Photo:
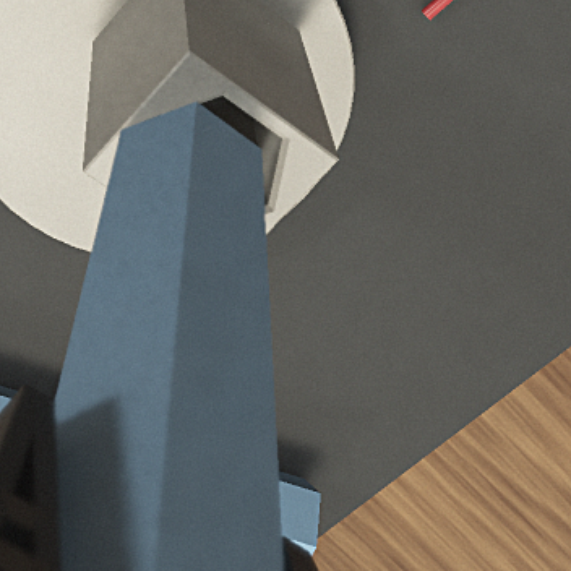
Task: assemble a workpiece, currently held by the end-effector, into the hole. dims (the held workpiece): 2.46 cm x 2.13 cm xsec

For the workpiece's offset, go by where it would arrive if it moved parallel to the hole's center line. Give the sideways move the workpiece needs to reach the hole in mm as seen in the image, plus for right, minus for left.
+4.0 mm
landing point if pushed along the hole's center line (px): [182, 135]
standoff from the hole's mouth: 13.0 mm
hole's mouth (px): [210, 166]
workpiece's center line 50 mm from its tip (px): [168, 361]
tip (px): [185, 176]
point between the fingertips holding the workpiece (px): [150, 491]
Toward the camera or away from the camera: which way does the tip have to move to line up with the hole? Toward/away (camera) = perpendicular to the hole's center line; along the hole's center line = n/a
away
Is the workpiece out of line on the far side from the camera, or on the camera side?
On the camera side, 6.1 mm.
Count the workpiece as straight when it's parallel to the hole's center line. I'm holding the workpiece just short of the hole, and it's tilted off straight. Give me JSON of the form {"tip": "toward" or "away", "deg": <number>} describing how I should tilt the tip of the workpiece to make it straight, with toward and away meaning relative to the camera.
{"tip": "toward", "deg": 7}
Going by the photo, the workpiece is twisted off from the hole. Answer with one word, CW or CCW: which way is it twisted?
CCW
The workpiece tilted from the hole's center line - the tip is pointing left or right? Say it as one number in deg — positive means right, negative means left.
4
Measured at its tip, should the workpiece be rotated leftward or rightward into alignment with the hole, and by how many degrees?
Leftward, 4°
